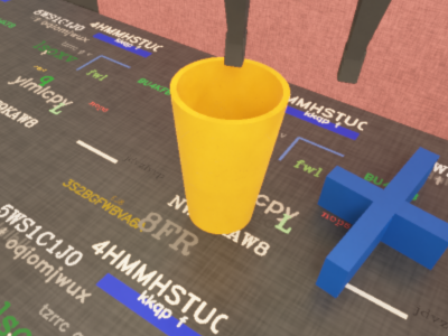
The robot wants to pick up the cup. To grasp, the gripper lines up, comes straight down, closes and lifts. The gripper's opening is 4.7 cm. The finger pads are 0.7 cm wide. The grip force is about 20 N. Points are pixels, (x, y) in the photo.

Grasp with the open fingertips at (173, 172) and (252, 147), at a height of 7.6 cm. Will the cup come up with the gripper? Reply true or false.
false
